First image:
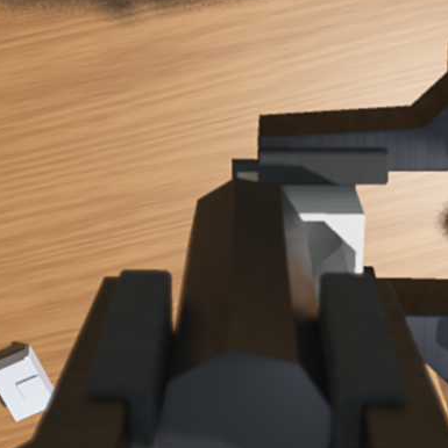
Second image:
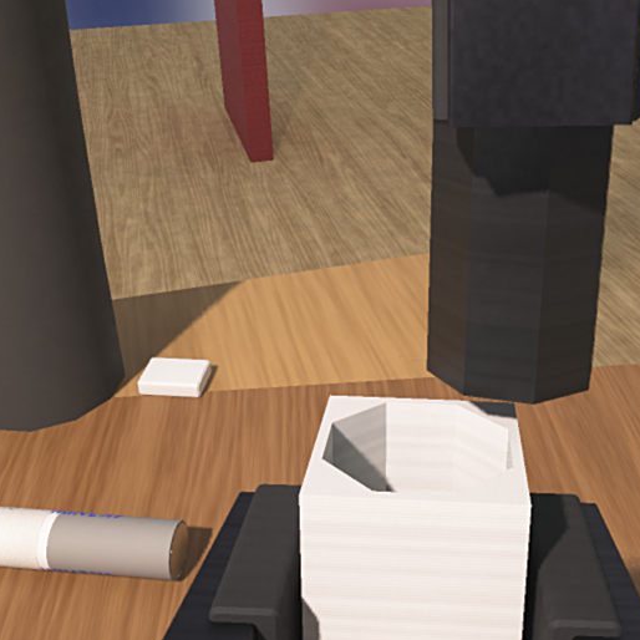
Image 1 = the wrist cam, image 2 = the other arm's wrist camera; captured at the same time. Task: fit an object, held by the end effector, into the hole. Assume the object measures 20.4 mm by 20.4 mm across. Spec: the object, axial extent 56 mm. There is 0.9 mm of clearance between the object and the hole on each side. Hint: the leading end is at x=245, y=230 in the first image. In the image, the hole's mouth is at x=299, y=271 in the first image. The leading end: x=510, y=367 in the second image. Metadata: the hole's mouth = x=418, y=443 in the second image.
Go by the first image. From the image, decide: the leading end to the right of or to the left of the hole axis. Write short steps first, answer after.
Leading end at x=245, y=230, hole at x=299, y=271
Gap along the axis ≈ 5.9 mm
Pushed straight in, it lands at x=245, y=217
Its miss has a component of 49.4 px left
Scale that way ≈ 5.08 px/mm
Offset = 49.4 / 5.08 = 9.7 mm
Final answer: left
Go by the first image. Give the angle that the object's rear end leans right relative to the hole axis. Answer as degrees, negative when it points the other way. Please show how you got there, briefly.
Leading end at x=245, y=230
50 mm back along its center line: x=245, y=396
If it were straight, that would be at x=245, y=396
The difference has a component of 0.0 px right
At about 7.79 px/mm, that's 0.0 / 7.79 = 0.0 mm
Its rear end leans asin(0.0 / 50) = 0° that way
Final answer: 0
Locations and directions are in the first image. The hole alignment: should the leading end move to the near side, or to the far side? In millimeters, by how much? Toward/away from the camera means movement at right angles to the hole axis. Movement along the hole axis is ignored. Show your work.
The first image: leading end at x=245, y=230, hole at x=299, y=271
The second image: leading end at x=510, y=367, hole at x=418, y=443
Let g be the gap along the axis, d the offset away from the first image's camera, and s the offset to the right in the first image
s ≈ -9.7 mm
In the first image it looks -8.6 mm out along the axis: 0.47 g + 0.88 d + 0.06 s = -8.6
In the second image it looks 10.1 mm out along the axis: 0.88 g - 0.02 d - 0.48 s = 10.1
Solving: g = 5.9 mm, d = -12.3 mm
Final answer: far side, 12.3 mm
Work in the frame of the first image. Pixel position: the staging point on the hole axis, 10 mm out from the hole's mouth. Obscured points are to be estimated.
x=302, y=297
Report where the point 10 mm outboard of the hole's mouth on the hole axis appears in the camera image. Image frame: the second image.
x=420, y=367
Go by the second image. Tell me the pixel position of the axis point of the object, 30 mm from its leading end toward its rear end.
x=524, y=135
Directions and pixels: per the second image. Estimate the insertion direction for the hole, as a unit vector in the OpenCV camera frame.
[-0.01, 0.95, 0.31]
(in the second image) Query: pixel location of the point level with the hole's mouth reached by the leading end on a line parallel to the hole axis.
x=508, y=408
